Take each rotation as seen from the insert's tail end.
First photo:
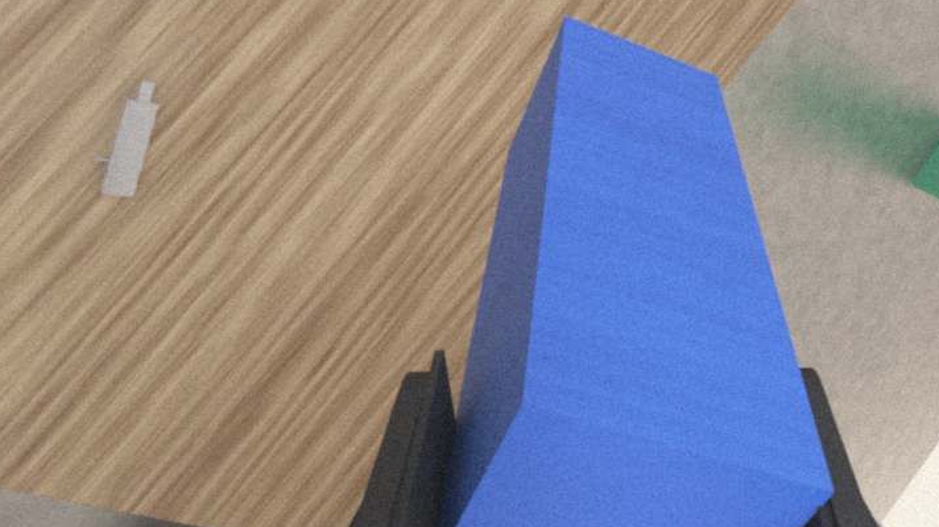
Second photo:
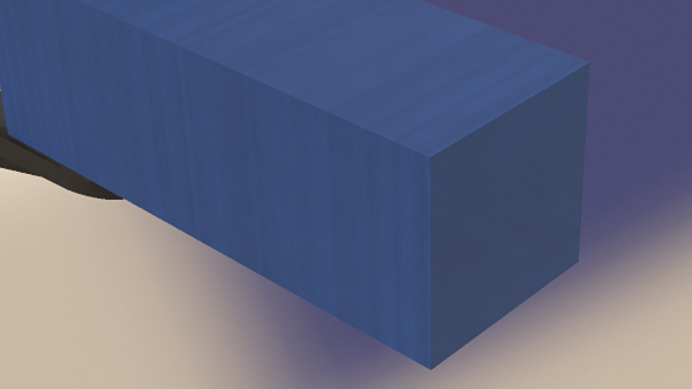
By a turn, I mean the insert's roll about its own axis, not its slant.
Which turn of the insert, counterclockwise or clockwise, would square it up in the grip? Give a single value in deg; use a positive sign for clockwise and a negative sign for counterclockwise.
-24
